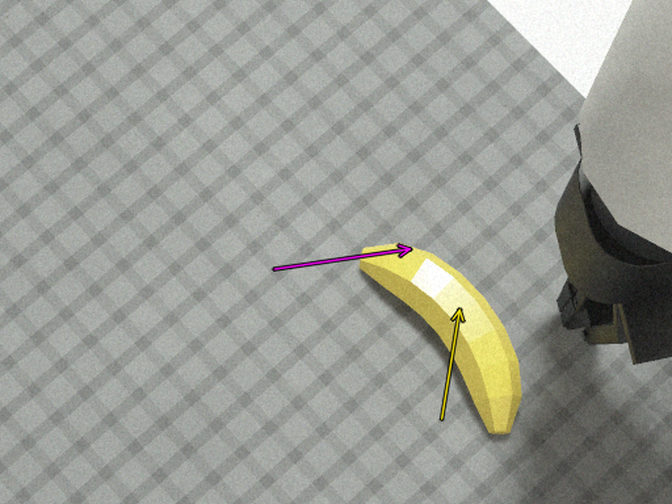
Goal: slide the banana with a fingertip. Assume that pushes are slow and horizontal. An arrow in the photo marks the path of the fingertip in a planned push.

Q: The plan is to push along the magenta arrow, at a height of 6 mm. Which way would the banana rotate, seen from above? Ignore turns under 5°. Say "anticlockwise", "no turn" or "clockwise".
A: clockwise
